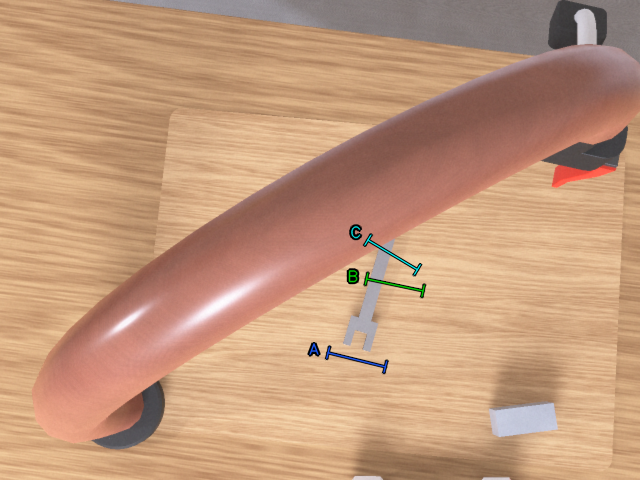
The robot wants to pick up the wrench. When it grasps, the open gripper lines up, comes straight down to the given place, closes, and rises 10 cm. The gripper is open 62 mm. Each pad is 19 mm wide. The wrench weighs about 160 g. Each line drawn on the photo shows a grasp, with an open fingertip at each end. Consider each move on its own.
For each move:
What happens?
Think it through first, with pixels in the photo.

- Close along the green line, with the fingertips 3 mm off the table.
Open fingertips: (366, 278) and (423, 290)
Way in: clear.
The fingers overlap it by 5 mm from their tips.
Width at the pads: 13 mm
Once gripped, the pads press on it head-on.
Weight: about 160 g
Center of mass: (375, 281), 1 mm horizontally from the middle of where it's gripped
The pads can hold that.
Answer: It's held firmly, and lifts cleanly.

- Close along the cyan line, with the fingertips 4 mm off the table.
Open fingertips: (367, 240) and (417, 269)
Way in: clear.
The fingers overlap it by 4 mm from their tips.
Width at the pads: 16 mm
Once gripped, the pads press on it head-on.
Weight: about 160 g
Center of mass: (375, 281), 35 mm horizontally from the middle of where it's gripped
The pads can hold that.
Answer: It's held firmly, and lifts cleanly.
